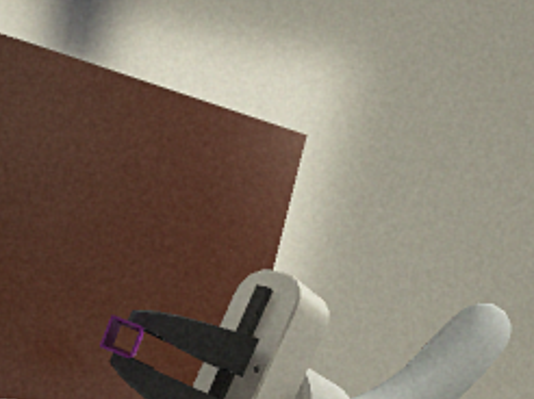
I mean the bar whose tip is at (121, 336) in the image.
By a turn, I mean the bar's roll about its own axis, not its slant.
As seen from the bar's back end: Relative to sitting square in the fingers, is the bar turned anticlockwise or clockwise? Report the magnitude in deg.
clockwise, 3°
